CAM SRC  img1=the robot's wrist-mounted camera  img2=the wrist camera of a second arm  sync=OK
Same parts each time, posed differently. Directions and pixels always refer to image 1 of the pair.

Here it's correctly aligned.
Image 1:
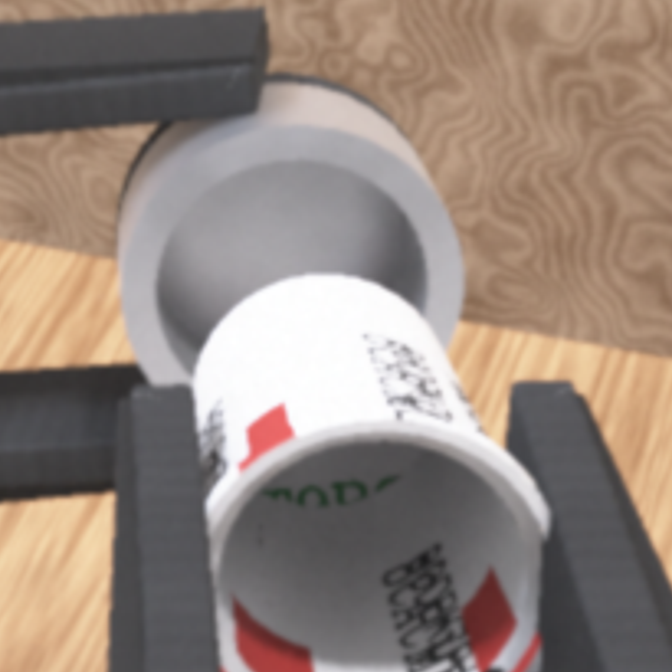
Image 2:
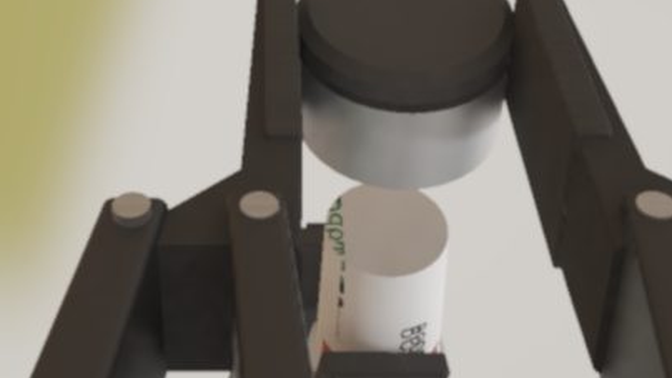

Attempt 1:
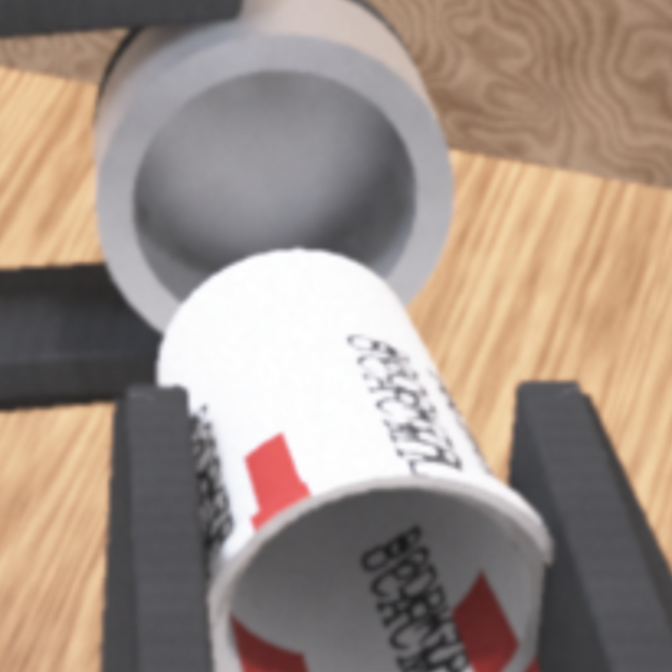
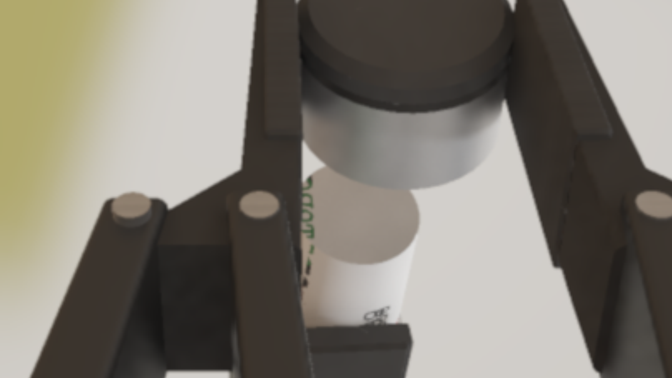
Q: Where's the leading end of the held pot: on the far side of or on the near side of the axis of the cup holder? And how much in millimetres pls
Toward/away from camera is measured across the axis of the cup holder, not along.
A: Far side, 5.6 mm
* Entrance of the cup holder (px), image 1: (274, 204)

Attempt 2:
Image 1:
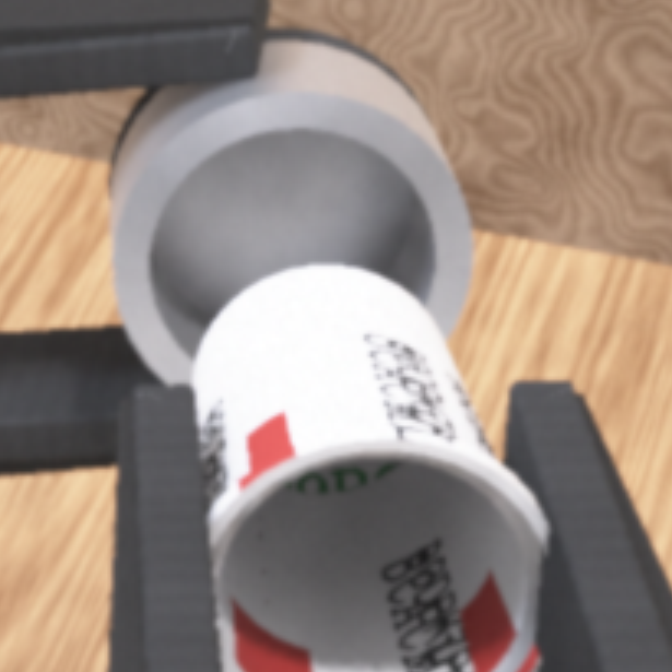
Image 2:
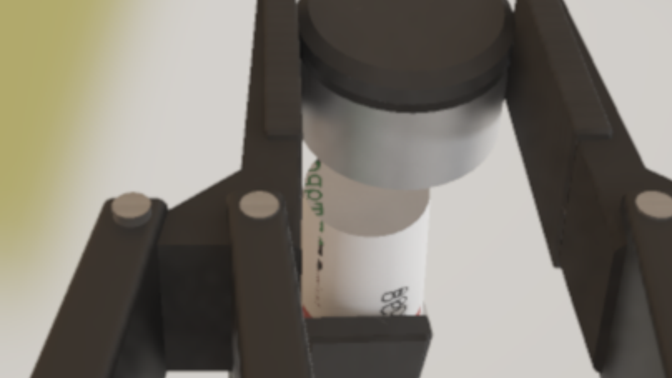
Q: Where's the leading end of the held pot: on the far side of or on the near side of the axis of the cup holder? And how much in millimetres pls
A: Far side, 4.2 mm
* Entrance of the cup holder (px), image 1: (291, 264)

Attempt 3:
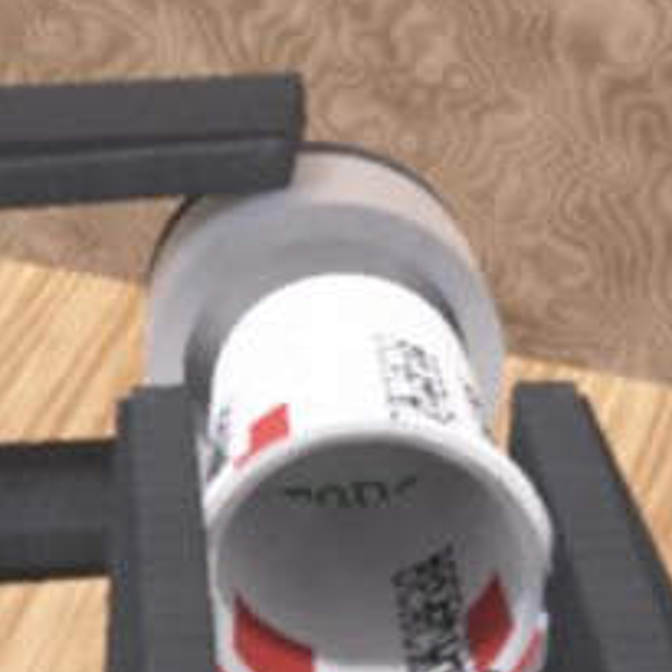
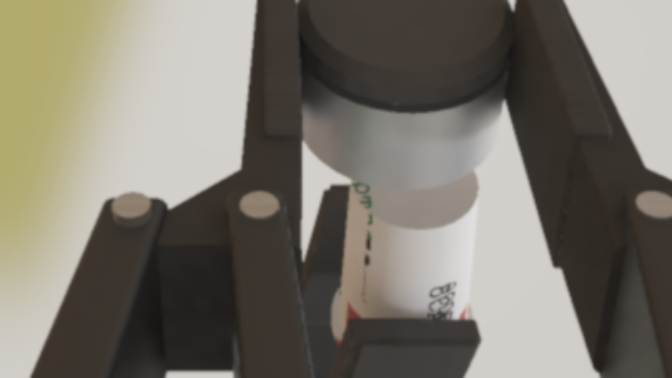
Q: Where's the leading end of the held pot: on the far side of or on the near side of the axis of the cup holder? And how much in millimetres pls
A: Near side, 4.3 mm
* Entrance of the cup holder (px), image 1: (324, 372)
